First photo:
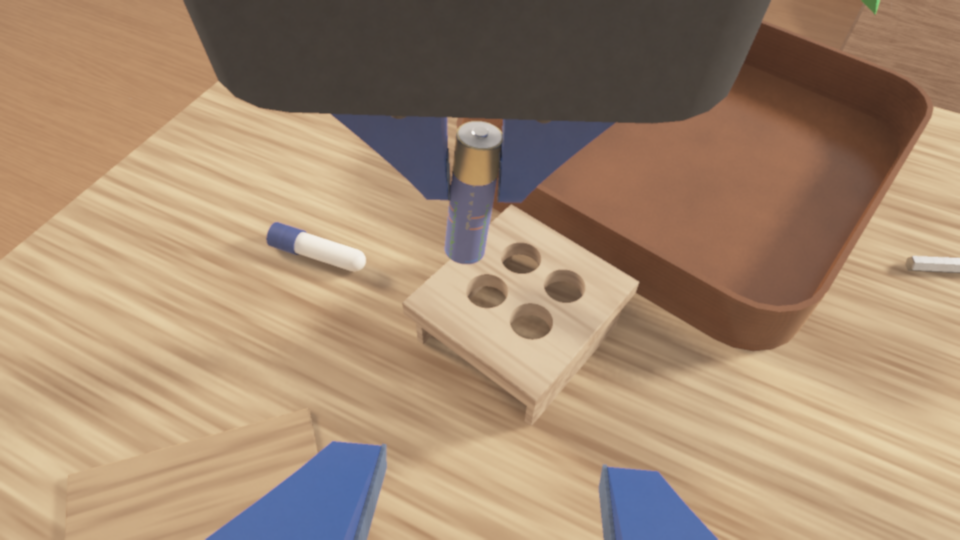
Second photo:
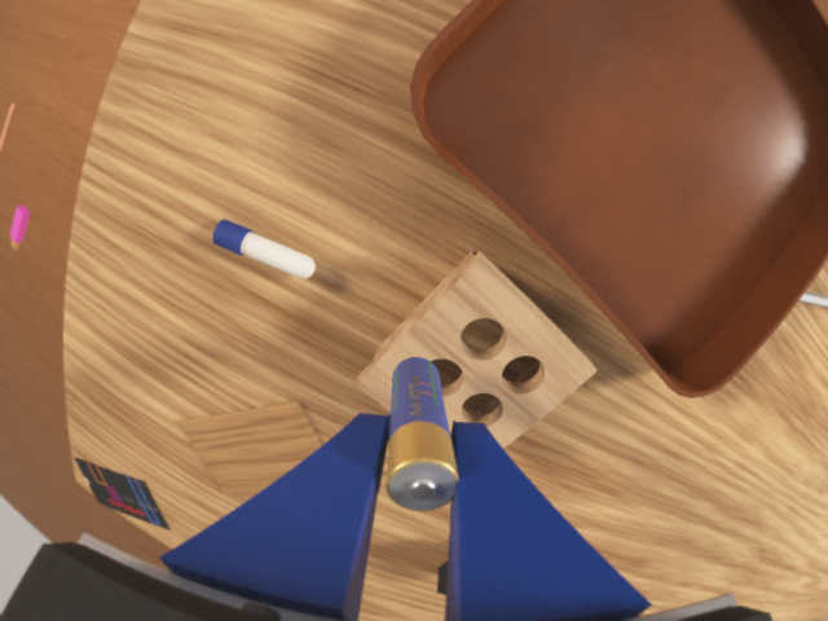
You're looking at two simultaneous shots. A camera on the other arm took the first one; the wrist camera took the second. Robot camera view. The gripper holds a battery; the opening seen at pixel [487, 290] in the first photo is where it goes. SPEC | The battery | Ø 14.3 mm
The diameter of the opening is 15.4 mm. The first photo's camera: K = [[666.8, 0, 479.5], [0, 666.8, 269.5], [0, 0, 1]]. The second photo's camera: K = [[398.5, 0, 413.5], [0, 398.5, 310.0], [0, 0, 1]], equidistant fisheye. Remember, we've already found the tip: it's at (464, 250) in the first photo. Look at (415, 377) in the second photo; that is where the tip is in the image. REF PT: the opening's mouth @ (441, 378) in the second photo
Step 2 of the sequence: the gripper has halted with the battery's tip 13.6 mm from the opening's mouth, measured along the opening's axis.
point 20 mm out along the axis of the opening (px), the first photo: (488, 256)
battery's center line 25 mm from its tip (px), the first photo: (471, 197)
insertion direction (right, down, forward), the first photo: [-0.01, 0.61, 0.79]
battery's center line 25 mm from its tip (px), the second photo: (418, 421)
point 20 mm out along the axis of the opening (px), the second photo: (440, 411)
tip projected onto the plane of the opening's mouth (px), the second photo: (418, 357)
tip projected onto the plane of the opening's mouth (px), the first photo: (464, 273)

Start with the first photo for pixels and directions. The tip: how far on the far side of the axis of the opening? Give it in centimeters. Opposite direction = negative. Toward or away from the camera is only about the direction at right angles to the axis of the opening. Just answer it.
0.76

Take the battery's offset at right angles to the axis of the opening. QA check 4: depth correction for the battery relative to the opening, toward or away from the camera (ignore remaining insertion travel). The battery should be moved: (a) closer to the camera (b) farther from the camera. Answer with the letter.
a

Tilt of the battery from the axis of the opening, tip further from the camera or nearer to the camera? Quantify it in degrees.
5 degrees nearer

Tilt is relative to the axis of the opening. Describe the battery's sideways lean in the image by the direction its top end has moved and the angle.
Right, 5°

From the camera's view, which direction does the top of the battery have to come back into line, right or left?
Left

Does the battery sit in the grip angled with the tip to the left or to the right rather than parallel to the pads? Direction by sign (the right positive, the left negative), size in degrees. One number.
-5

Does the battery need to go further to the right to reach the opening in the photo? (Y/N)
Y

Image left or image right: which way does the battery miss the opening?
Image left
